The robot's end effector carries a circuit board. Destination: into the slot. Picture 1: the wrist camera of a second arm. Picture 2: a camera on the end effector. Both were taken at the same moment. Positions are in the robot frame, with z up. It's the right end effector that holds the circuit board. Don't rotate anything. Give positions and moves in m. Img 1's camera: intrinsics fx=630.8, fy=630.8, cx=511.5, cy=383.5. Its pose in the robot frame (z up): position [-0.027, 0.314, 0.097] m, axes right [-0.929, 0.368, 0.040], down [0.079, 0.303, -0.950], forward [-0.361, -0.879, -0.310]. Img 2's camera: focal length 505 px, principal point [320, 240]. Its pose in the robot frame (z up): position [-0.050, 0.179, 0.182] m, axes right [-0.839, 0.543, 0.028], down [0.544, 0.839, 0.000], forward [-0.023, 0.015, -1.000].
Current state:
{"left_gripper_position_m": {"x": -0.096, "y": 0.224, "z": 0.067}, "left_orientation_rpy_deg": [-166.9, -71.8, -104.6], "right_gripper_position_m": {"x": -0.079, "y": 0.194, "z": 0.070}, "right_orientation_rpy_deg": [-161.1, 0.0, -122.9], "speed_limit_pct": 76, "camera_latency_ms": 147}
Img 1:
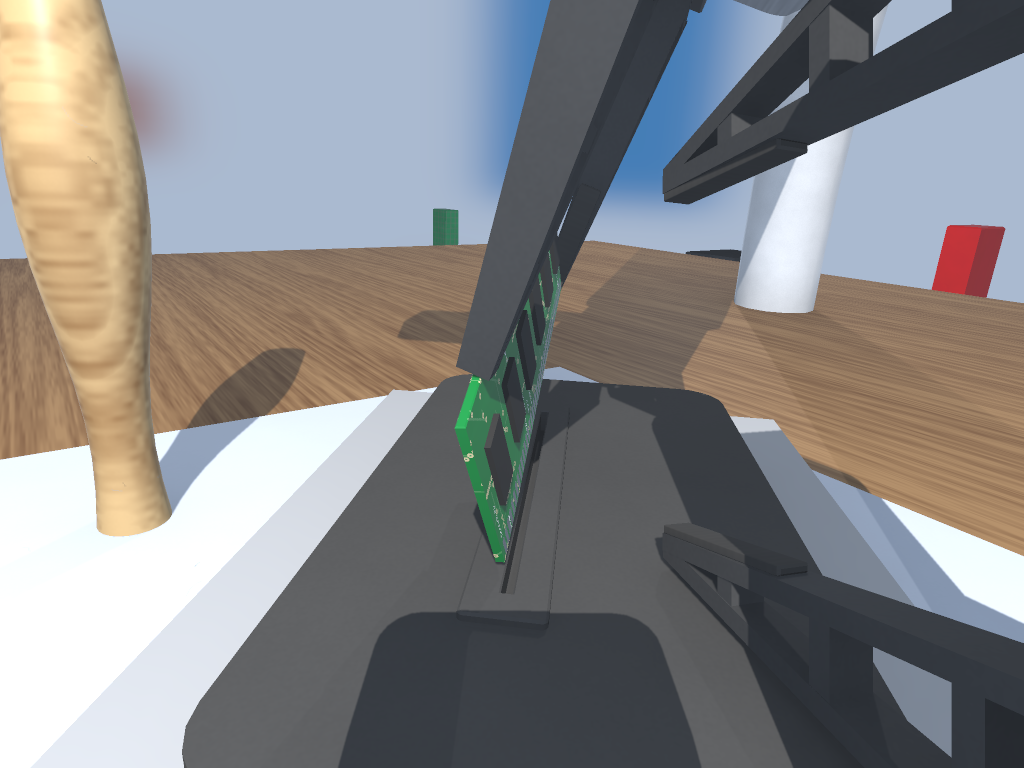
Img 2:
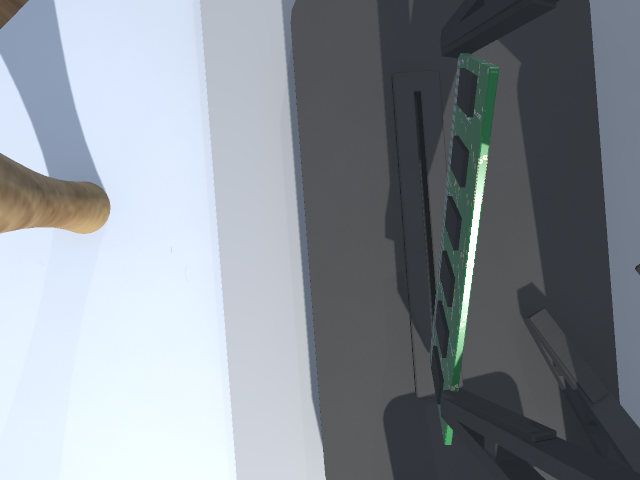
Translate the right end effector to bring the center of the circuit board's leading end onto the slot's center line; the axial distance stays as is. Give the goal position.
{"x": -0.078, "y": 0.196, "z": 0.070}
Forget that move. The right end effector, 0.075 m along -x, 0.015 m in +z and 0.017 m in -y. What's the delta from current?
{"x": -0.075, "y": -0.017, "z": 0.015}
